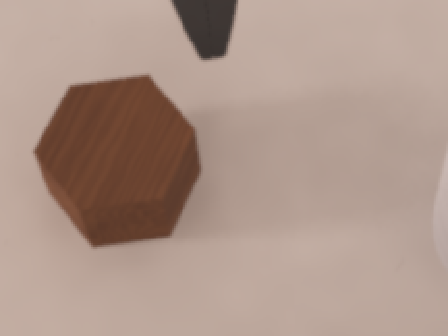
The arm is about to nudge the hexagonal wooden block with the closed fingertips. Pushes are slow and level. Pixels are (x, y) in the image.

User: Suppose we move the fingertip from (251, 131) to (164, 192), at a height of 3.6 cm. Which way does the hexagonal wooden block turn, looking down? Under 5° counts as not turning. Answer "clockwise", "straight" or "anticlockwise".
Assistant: clockwise
